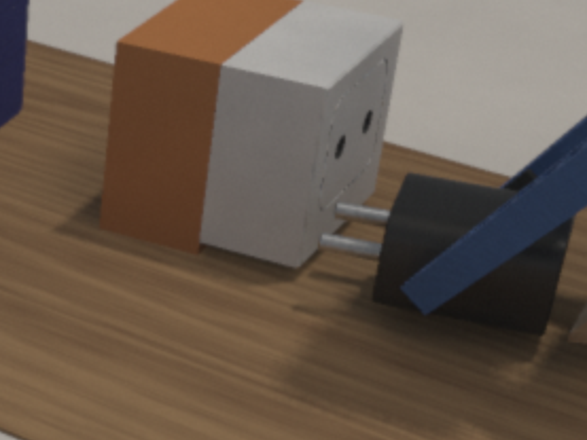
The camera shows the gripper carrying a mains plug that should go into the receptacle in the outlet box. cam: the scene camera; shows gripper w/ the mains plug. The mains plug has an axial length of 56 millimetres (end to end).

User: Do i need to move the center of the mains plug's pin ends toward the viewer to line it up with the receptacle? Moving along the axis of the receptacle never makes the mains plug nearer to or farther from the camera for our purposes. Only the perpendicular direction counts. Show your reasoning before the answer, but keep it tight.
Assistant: Tip at (327, 225), receptacle at (354, 134)
Gap along the axis ≈ 5.5 mm
Pushed straight in, it lands at (306, 219)
Its miss has a component of 21.2 px toward the viewer
Scale that way ≈ 1.13 px/mm
Offset = 21.2 / 1.13 = 18.8 mm
=> No
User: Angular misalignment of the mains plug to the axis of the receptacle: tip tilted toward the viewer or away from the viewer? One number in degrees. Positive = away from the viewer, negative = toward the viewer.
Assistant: -10
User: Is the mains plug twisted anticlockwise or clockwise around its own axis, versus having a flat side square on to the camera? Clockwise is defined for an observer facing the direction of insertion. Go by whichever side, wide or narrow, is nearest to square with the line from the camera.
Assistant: Anticlockwise
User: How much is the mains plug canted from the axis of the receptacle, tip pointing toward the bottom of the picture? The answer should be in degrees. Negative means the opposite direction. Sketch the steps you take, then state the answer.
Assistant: Tip at (327, 225)
50 mm back along its center line: (536, 264)
If it were straight, that would be at (529, 276)
The difference has a component of 13.1 px toward the top of the picture
At about 4.28 px/mm, that's 13.1 / 4.28 = 3.1 mm
Its tail end leans asin(3.1 / 50) = 4° that way, so its tip points toward the bottom of the picture
=> 4
